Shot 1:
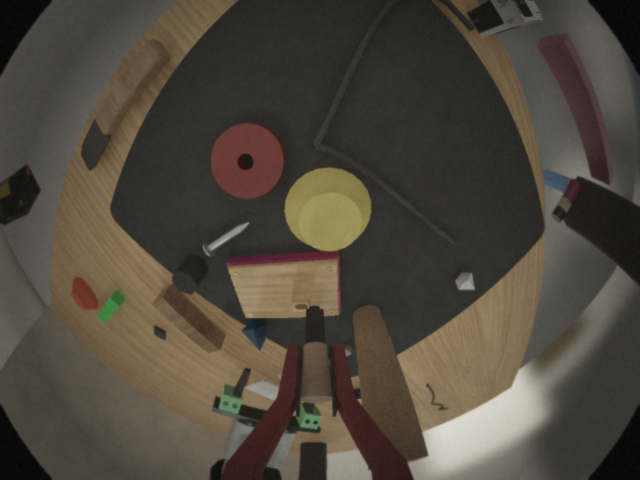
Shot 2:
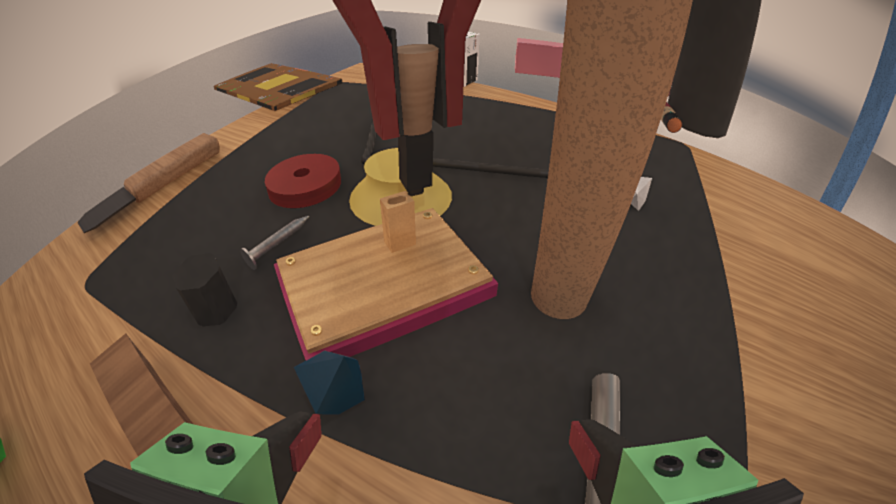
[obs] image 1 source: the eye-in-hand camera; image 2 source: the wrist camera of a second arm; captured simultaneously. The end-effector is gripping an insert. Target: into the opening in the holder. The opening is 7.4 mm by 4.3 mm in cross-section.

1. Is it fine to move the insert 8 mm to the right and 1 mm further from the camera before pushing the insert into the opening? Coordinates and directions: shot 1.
Not yet. That move goes the wrong way. Swing the insert's back end 3° nearer to the camera, pivoting on its tip. Roll it 5° anticlockwise, as seen from its back end. Shift the insert 8 mm to the left and 1 mm further from the camera. Then slide it straight in.
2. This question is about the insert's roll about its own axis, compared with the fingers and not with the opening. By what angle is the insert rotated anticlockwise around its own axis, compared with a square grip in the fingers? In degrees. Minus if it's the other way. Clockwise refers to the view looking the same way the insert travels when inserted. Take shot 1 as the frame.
0
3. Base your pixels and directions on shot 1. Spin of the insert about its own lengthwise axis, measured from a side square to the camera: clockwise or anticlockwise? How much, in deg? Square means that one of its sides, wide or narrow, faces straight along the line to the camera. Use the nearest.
Can't tell exactly from this view: probably between 5° clockwise and 26° anticlockwise. I'd look again from closer, or from another side.
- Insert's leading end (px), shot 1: (314, 307)
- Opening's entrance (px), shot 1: (301, 307)
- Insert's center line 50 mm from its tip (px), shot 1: (316, 386)
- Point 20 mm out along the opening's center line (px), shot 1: (300, 332)
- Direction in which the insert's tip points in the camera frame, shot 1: [-0.03, -0.50, 0.86]
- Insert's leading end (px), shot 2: (415, 192)
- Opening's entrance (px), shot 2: (396, 199)
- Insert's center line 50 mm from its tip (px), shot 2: (415, 68)
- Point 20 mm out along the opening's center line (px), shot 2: (393, 153)
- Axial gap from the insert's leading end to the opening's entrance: 1 mm
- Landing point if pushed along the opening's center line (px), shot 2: (415, 194)
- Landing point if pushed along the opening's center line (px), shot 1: (314, 306)
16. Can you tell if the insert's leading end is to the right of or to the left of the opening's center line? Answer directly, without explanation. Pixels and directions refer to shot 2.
Right
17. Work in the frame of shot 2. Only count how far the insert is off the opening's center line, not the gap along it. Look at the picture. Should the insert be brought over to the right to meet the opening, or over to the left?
left
